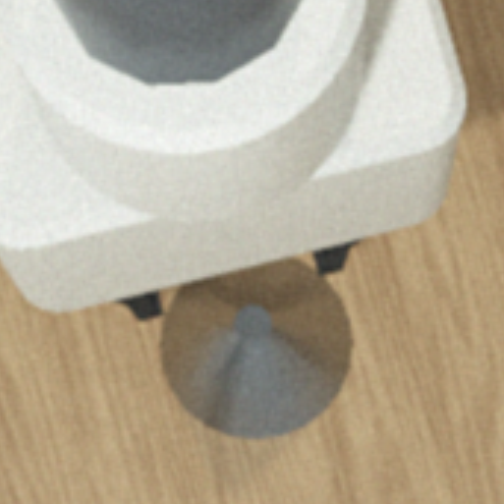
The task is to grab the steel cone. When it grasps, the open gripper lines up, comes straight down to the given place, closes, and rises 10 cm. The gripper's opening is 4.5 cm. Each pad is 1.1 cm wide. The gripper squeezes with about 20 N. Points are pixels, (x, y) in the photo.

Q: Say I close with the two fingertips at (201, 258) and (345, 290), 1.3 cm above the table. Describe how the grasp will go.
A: It slips out as the fingers close.
